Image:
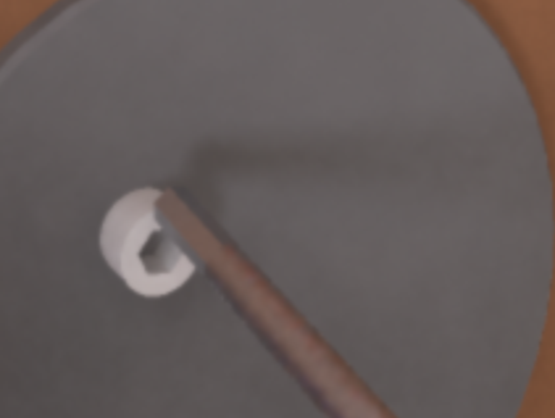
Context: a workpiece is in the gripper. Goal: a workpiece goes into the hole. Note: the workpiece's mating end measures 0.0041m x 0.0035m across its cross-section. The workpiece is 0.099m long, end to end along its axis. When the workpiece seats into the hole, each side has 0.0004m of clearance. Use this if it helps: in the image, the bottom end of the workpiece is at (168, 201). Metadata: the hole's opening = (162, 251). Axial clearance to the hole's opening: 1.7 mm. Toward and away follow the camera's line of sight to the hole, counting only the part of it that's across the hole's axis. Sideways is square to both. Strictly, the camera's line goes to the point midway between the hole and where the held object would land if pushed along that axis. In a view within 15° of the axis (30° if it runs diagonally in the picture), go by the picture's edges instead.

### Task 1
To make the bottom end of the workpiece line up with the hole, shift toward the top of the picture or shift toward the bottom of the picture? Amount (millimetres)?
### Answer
3.7 mm down

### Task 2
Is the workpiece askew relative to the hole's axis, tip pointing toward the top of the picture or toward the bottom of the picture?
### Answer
Up

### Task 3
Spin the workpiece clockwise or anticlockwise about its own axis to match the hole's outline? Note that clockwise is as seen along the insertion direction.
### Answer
Anticlockwise

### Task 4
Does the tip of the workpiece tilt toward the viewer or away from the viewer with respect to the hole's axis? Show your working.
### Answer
If it were straight, the workpiece would be seen about 30° from end-on
It's seen about 48° from end-on
Its tail end leans 48 - 30 = 18° away from the viewer, so its tip points toward the viewer
Answer: Toward
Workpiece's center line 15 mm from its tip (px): (253, 296)
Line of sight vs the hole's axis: 31 degrees
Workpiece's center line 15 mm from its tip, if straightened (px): (234, 257)
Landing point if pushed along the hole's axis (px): (162, 196)
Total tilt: 19 degrees
